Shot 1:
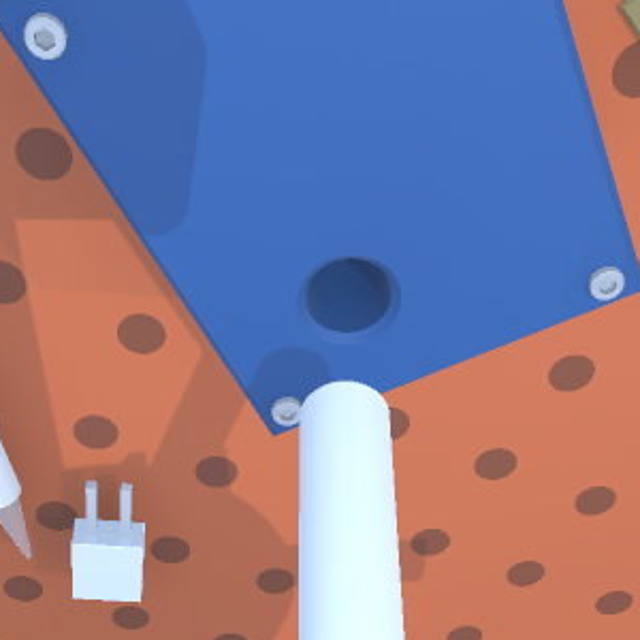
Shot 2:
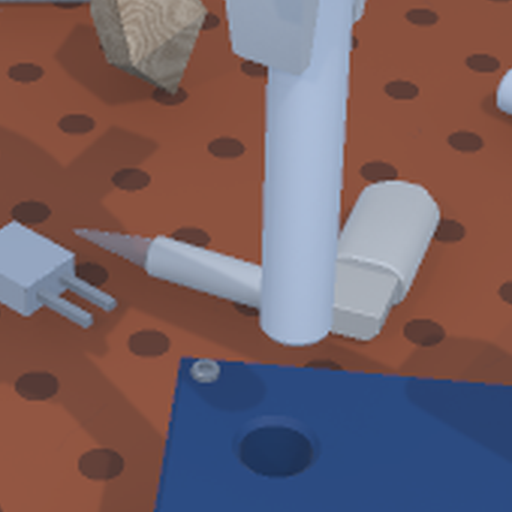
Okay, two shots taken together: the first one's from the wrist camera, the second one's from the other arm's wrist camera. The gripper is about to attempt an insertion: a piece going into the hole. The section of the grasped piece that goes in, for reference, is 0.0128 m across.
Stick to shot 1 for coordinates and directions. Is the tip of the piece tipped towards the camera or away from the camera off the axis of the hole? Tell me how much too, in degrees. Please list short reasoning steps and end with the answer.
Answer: If it were straight, the piece would be seen about 40° from end-on
It's seen about 43° from end-on
Its tail end leans 43 - 40 = 3° away from the camera, so its tip points towards the camera
Final answer: Towards, 3°

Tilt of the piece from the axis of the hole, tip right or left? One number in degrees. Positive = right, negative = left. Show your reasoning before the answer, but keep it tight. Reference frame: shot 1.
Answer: Tip at (344, 411)
30 mm back along its center line: (349, 574)
If it were straight, that would be at (359, 567)
The difference has a component of 11.0 px left
At about 7.93 px/mm, that's 11.0 / 7.93 = 1.4 mm
Its tail end leans asin(1.4 / 30) = 3° that way, so its tip points right
Final answer: 3

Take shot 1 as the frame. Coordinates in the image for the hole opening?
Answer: (349, 301)

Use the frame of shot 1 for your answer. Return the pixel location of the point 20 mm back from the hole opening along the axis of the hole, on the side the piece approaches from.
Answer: (358, 381)

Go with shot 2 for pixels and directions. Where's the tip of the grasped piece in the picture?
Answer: (295, 326)

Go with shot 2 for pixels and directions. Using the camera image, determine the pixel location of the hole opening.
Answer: (276, 445)

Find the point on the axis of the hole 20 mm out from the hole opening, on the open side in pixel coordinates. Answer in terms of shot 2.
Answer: (282, 365)

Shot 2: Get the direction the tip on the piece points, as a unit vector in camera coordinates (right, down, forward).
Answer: [-0.03, 0.76, 0.65]

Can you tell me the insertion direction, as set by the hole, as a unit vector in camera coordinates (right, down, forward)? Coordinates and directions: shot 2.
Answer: [-0.05, 0.72, 0.70]

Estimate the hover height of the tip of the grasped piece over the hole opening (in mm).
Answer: 27.8 mm

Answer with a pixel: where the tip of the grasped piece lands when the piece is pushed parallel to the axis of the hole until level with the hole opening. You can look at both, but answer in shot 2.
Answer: (287, 439)

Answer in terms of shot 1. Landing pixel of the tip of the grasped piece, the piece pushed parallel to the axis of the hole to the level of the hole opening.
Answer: (333, 297)

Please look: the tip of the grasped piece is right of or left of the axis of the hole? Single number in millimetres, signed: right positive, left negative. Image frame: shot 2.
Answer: 1.9

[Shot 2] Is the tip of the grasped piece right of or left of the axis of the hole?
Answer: Right
